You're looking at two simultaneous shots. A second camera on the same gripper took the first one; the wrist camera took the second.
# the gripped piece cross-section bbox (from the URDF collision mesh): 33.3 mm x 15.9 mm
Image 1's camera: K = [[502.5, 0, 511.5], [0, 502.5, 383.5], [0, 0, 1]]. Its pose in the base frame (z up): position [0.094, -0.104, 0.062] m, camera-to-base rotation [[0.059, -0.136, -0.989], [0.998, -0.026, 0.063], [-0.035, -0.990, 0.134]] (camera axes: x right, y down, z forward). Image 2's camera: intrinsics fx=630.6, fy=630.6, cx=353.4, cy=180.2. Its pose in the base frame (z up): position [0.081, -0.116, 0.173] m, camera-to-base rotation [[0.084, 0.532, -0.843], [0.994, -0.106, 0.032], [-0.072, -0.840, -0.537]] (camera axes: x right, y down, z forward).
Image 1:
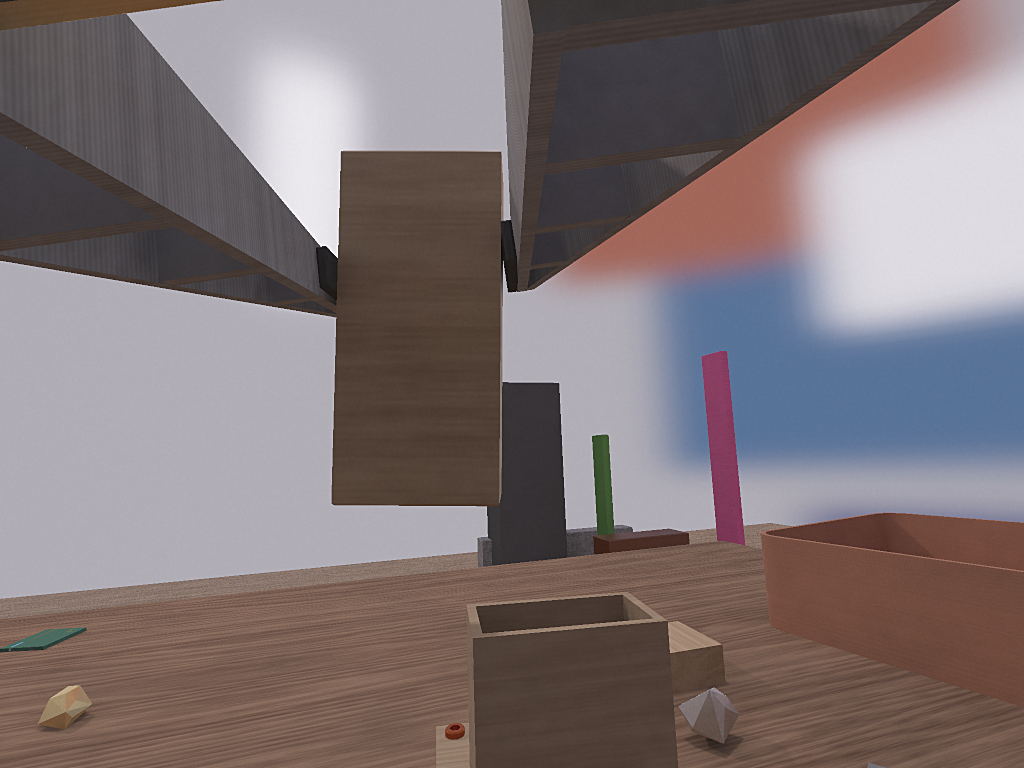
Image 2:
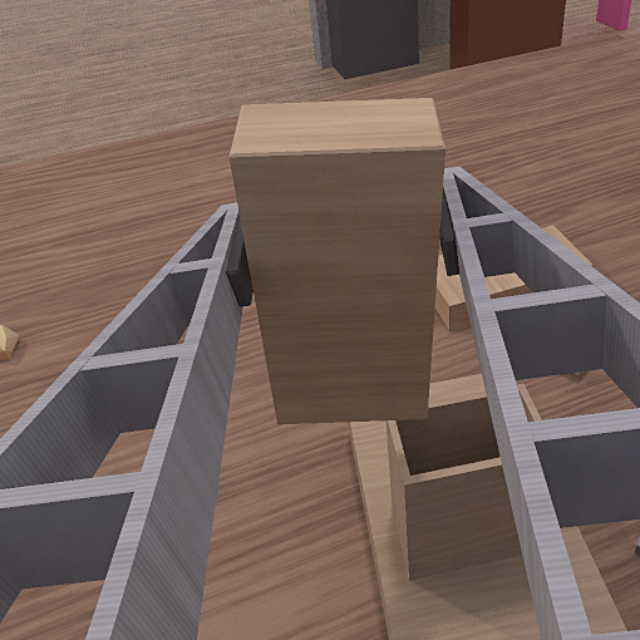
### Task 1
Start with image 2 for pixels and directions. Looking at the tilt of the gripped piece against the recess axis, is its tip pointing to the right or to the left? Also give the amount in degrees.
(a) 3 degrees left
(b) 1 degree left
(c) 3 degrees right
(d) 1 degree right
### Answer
a

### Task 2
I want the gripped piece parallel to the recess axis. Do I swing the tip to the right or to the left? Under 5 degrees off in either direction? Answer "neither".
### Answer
neither
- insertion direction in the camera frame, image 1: [0.03, 0.99, -0.13]
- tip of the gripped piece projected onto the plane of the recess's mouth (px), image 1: (423, 626)

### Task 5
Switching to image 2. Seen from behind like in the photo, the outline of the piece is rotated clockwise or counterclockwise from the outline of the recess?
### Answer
clockwise

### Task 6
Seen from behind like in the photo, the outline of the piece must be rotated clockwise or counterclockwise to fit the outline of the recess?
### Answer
counterclockwise

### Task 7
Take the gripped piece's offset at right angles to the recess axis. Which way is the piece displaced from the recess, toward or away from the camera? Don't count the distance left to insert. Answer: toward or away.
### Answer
toward

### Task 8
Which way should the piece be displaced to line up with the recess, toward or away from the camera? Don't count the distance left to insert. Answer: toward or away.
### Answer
away
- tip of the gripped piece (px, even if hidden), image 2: (351, 392)

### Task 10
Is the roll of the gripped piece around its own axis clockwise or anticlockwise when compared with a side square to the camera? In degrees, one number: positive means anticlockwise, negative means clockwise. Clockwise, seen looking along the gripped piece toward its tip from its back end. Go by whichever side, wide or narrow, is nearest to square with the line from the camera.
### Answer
-2
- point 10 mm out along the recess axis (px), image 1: (557, 564)
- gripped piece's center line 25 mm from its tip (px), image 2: (347, 320)
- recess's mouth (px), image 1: (559, 612)
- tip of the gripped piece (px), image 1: (422, 499)
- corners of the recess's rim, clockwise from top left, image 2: (393, 414), (519, 390), (547, 447), (410, 475)
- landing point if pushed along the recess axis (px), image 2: (359, 458)

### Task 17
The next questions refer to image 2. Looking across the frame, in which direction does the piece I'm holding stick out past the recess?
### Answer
To the left.
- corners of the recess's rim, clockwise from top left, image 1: (475, 606), (622, 594), (654, 618), (482, 633)
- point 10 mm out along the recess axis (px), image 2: (468, 405)
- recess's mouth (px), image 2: (468, 430)

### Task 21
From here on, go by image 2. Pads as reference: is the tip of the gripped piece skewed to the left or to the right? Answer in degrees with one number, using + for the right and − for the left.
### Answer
-9
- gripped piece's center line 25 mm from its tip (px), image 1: (424, 382)

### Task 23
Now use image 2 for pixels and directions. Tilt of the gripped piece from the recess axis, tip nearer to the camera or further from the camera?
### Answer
further

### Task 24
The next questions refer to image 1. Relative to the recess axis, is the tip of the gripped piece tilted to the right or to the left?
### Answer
left
